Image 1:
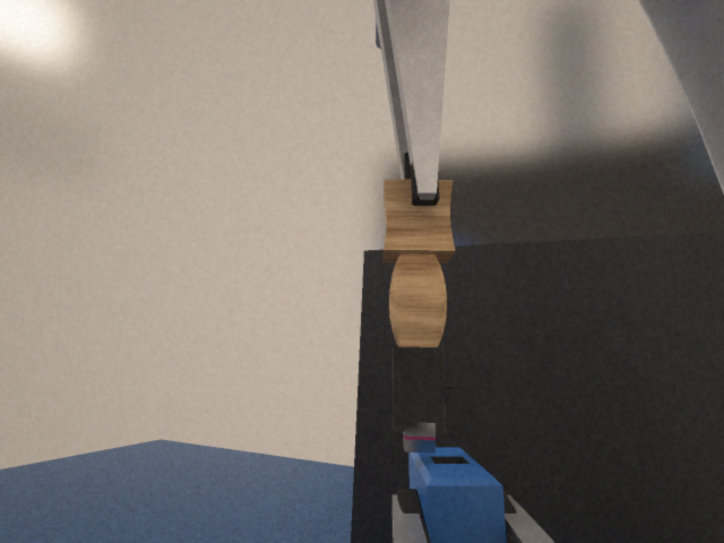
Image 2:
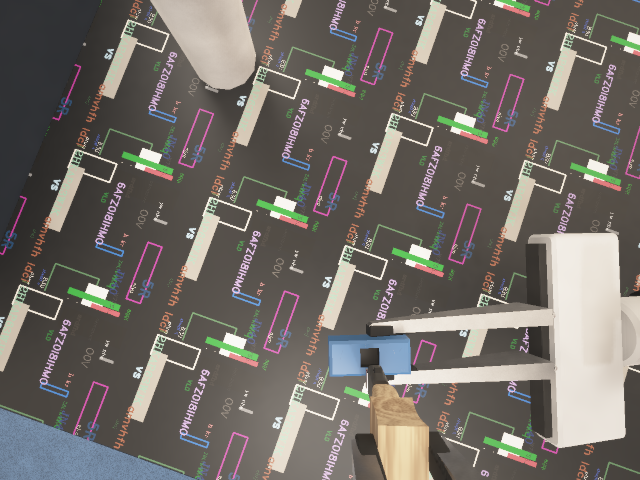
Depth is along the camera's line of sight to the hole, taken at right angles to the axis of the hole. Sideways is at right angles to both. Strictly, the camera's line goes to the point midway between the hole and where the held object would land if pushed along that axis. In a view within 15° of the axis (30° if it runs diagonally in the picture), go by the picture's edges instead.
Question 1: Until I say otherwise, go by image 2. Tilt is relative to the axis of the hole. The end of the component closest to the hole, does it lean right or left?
It leans right.
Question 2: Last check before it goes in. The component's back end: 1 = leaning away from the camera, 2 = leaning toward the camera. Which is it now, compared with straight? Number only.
2
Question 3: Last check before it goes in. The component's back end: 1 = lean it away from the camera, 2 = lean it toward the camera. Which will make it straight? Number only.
1
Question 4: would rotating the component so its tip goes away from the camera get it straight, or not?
no
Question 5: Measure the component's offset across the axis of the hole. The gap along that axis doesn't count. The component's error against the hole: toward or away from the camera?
Away
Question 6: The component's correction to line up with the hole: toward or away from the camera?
Toward
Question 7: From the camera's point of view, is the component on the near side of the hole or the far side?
The far side.
